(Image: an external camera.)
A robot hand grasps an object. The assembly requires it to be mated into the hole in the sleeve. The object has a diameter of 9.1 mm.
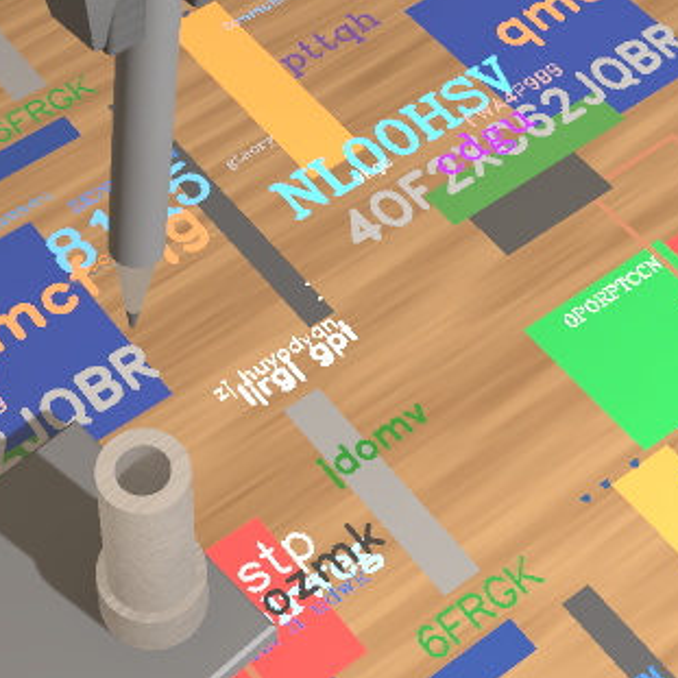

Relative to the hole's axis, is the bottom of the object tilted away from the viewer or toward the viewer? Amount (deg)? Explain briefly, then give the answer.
If it were straight, the object would be seen about 35° from end-on
It's seen about 39° from end-on
Its upper end leans 39 - 35 = 4° away from the viewer, so its bottom points toward the viewer
Answer: 4° toward
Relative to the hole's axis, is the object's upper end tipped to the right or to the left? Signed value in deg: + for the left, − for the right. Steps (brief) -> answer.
Bottom at (132, 326)
50 mm back along its center line: (144, 104)
If it were straight, that would be at (115, 124)
The difference has a component of 30.0 px to the right
At about 6.9 px/mm, that's 30.0 / 6.9 = 4.3 mm
Its upper end leans asin(4.3 / 50) = 5° that way, so its bottom points to the left
Answer: -5
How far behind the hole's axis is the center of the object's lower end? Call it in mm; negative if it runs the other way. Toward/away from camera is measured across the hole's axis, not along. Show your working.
Bottom at (132, 326), hole at (143, 470)
Gap along the axis ≈ 44.2 mm
Pushed straight in, it lands at (144, 471)
Its miss has a component of 1.1 px toward the viewer
Scale that way ≈ 5.01 px/mm
Offset = 1.1 / 5.01 = 0.2 mm
Answer: -0.2
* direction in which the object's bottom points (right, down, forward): [-0.05, 0.77, 0.63]
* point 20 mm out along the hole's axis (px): (137, 407)
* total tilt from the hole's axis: 7°
